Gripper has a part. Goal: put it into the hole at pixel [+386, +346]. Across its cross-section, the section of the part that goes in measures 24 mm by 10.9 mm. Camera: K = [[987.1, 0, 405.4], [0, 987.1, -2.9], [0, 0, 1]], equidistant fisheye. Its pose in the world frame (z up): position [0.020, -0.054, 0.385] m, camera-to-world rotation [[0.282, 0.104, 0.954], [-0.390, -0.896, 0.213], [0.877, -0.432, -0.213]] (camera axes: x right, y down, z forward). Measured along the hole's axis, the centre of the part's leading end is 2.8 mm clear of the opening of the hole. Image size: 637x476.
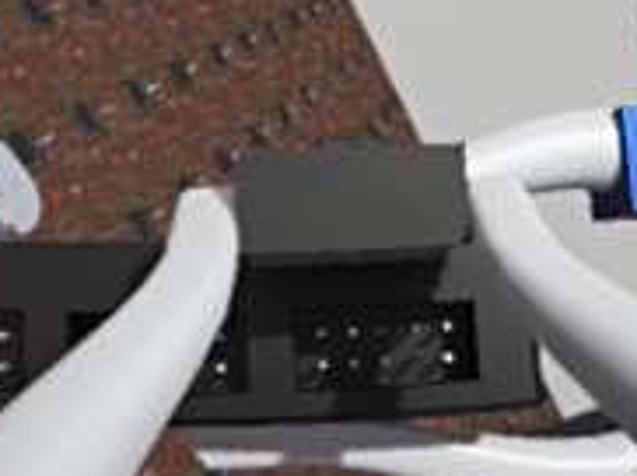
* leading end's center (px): (340, 221)
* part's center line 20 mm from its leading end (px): (353, 199)
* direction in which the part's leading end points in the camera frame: [-0.14, 0.34, 0.93]
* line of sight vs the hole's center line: 4°
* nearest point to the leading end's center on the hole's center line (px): (387, 346)
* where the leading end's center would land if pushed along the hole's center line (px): (339, 224)

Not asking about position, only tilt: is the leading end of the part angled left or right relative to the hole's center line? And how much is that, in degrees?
left, 3°

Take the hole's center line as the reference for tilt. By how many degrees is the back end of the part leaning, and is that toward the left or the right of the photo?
3°, toward the right.

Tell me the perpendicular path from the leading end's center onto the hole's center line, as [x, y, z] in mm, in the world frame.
[-1.4, -17.3, -0.2]

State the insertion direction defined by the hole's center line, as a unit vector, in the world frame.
[0.90, -0.07, -0.42]

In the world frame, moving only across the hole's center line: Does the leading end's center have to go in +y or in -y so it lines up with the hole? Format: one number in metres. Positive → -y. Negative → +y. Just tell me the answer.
0.0173

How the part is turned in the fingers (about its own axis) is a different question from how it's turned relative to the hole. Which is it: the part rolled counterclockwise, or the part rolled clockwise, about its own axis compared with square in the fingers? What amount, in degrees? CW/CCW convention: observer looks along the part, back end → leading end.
0°

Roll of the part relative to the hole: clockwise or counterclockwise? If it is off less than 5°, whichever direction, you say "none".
none

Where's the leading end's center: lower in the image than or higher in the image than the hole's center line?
higher

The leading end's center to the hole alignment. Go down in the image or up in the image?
down
